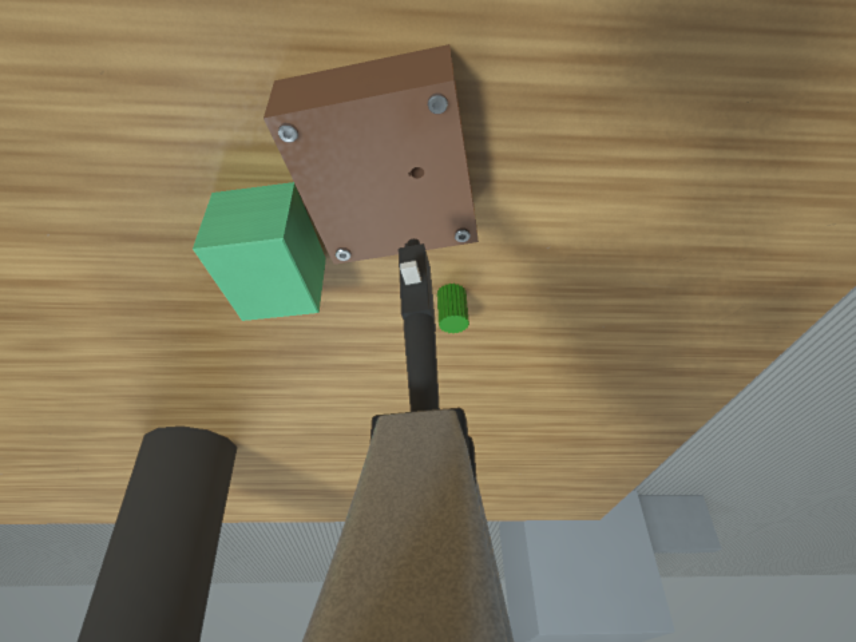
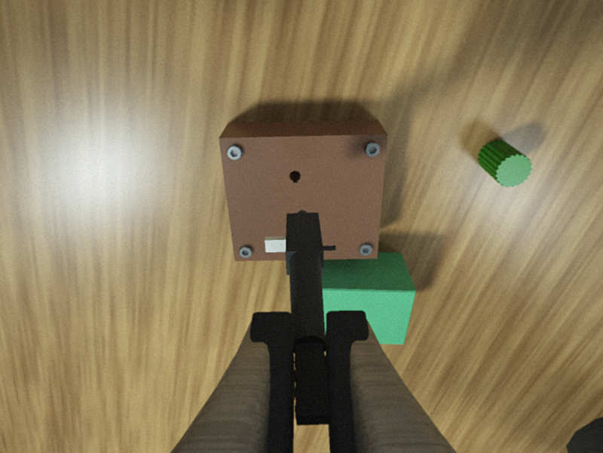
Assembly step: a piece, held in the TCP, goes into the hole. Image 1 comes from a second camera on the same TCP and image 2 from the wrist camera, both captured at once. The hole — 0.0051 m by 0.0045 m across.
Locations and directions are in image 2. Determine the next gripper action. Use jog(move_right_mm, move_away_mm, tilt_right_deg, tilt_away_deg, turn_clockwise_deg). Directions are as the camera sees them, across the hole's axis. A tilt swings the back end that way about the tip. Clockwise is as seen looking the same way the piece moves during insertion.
jog(-2.9, -2.1, -1, 2, 0)
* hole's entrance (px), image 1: [417, 173]
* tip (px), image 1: [413, 242]
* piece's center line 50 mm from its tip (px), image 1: [423, 394]
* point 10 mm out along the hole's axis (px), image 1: [418, 193]
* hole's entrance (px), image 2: [295, 176]
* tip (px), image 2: [302, 215]
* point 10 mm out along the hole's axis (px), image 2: [294, 186]
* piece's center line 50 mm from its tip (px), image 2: [307, 314]
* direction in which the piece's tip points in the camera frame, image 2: [-0.02, -0.46, 0.89]
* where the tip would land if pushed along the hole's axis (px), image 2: [302, 181]
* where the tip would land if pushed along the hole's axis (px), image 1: [412, 181]
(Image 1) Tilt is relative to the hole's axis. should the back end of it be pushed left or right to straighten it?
left
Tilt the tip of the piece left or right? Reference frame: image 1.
Right
